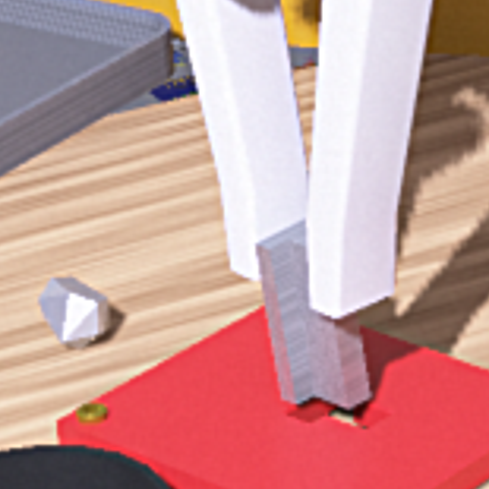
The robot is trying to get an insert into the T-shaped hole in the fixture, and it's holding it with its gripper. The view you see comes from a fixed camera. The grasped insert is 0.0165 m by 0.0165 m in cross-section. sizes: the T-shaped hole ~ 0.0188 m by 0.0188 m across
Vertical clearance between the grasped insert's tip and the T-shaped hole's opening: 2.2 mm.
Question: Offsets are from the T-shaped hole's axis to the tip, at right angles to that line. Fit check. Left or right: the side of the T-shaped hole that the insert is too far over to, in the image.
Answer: Left

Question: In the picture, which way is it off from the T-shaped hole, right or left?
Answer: left
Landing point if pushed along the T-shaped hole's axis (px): [335, 402]
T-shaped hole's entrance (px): [346, 407]

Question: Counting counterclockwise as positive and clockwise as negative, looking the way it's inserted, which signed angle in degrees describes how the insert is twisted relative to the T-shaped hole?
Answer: -7.9°

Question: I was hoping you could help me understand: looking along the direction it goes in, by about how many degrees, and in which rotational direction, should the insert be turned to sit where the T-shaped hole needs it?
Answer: 7.9° counterclockwise
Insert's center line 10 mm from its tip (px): [327, 352]
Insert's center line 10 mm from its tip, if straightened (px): [332, 351]
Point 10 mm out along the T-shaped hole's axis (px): [343, 366]

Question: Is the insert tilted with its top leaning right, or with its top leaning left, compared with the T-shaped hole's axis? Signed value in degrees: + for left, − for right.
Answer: 5.5

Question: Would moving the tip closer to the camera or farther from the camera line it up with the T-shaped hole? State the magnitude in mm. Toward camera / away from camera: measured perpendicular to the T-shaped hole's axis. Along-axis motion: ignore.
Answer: 3 mm closer
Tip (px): [334, 393]
